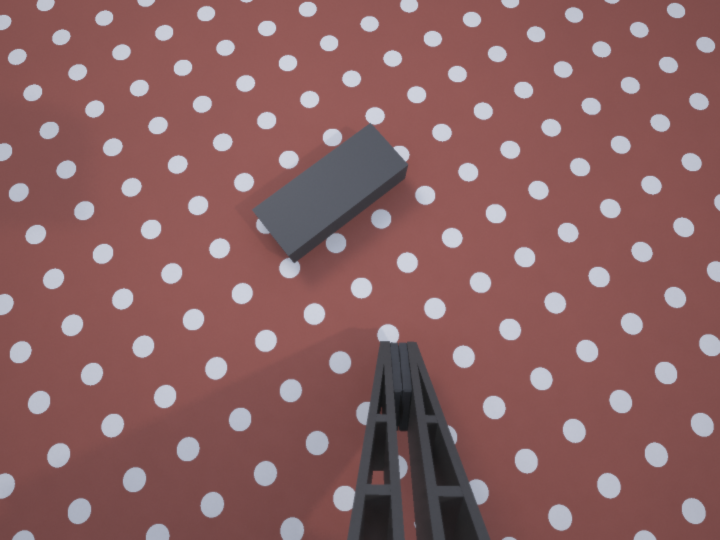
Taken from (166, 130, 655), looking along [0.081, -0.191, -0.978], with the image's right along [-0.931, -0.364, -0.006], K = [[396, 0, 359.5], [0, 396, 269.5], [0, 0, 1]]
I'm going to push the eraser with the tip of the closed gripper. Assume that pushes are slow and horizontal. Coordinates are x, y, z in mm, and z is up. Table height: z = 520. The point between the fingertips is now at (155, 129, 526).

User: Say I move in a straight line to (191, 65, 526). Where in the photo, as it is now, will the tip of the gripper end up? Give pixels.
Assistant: (362, 149)

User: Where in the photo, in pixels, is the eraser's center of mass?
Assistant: (332, 193)

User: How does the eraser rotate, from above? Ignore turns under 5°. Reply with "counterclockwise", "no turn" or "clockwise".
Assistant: counterclockwise
